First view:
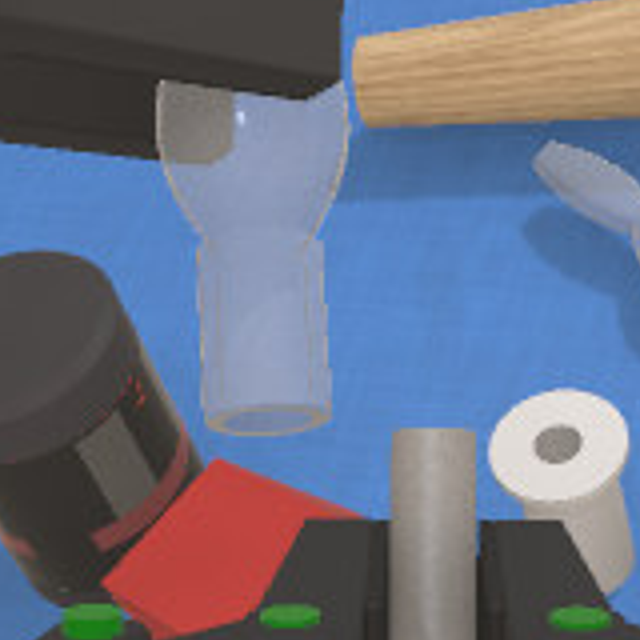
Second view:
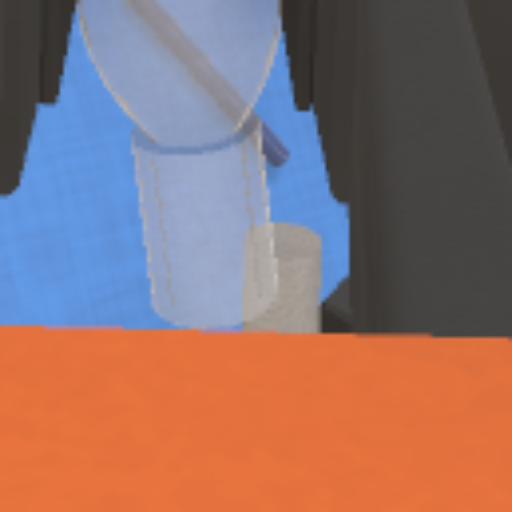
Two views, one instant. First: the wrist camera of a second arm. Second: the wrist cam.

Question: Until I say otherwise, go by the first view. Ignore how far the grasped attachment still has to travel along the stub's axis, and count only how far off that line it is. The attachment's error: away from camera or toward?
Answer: Away from the camera.
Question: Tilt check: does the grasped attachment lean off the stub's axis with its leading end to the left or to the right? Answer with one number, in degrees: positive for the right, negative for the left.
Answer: 4.1
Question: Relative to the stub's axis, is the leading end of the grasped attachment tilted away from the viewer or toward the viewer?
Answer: Toward
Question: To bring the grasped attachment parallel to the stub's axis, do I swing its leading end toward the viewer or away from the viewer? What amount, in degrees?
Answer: 7.0 degrees away
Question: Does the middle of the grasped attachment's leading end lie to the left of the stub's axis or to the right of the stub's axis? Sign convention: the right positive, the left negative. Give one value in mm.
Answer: -17.4
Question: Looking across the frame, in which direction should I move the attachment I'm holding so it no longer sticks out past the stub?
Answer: To the right.
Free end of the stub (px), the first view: (433, 432)
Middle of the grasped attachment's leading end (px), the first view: (268, 421)
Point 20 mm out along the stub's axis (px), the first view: (434, 245)
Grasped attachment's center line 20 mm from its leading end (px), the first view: (258, 241)
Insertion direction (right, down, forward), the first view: [-0.01, 0.99, -0.13]
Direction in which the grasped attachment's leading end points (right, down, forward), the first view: [0.07, 0.97, -0.25]
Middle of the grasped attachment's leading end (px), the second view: (215, 296)
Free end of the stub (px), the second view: (283, 240)
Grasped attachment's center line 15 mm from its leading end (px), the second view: (199, 165)
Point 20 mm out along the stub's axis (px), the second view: (289, 75)
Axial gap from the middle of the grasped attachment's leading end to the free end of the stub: 1.1 mm
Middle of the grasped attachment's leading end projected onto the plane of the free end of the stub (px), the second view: (215, 306)
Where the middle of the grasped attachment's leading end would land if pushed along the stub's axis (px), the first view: (267, 431)
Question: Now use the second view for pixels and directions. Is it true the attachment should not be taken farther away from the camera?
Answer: No
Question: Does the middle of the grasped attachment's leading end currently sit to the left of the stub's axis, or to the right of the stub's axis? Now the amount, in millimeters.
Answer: 7.3 mm left
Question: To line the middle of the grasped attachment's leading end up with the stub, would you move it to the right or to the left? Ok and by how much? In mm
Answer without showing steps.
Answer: 7.3 mm right
